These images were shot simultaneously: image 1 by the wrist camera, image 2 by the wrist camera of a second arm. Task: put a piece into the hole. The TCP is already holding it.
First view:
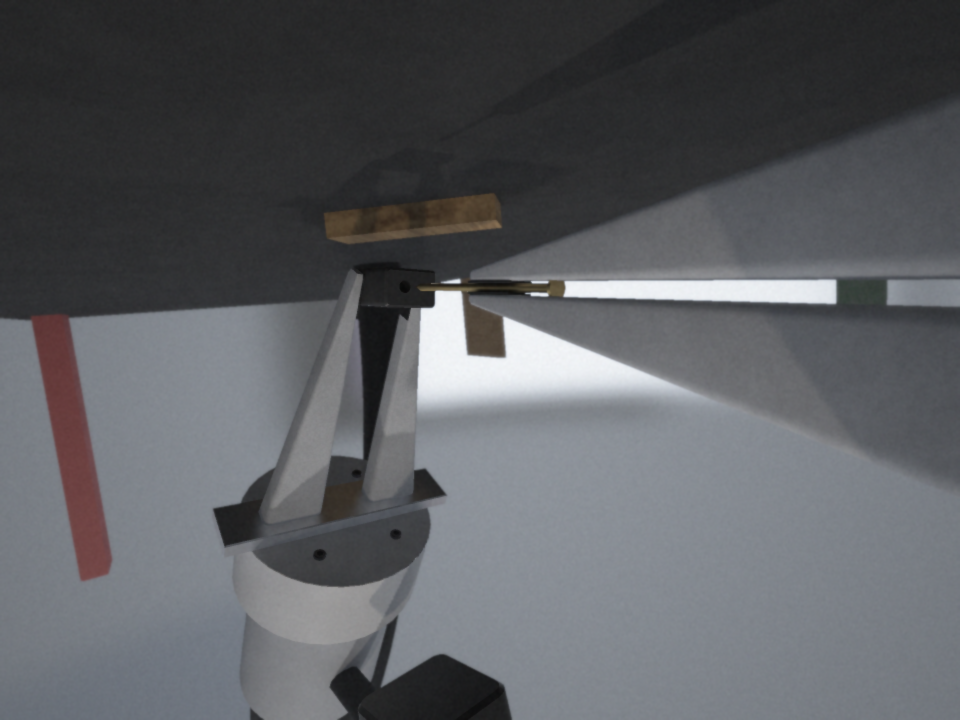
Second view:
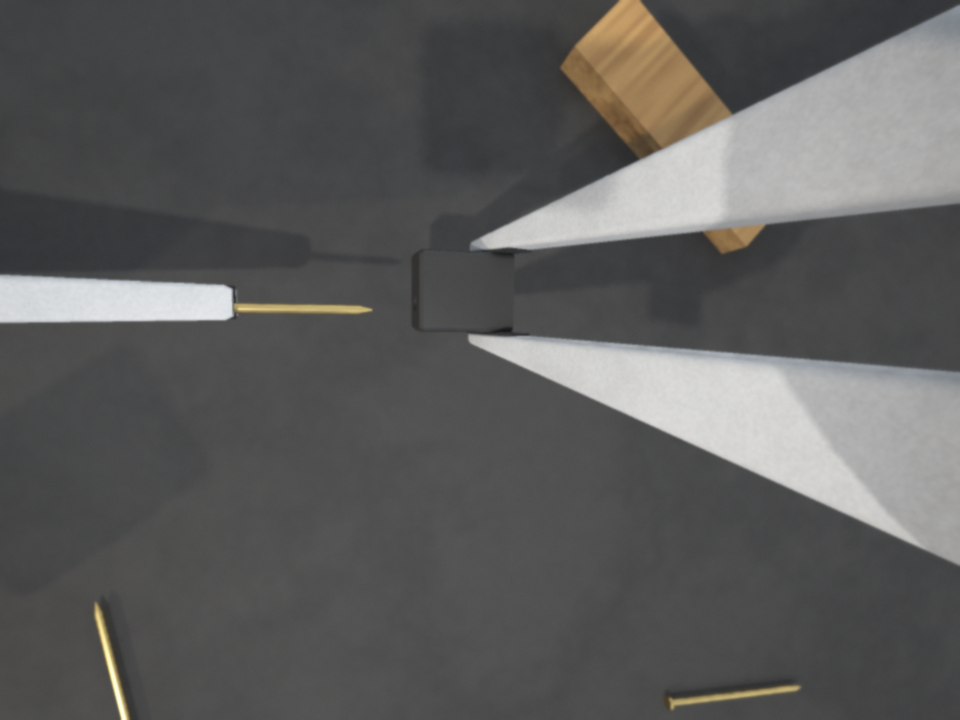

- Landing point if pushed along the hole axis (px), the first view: [399, 286]
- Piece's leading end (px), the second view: [372, 310]
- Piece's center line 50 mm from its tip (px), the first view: [523, 288]
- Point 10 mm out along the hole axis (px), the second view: [374, 301]
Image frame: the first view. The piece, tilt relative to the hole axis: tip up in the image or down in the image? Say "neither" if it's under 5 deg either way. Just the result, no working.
neither
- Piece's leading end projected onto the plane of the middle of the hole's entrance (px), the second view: [415, 310]
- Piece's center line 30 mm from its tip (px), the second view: [238, 308]
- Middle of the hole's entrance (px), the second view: [415, 302]
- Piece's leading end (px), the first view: [416, 286]
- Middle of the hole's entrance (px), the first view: [404, 286]
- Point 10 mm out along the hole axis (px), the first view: [420, 286]
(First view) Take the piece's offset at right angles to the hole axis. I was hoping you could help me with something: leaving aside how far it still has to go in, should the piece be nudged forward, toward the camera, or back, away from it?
back
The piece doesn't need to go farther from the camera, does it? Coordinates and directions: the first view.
Yes, it does.
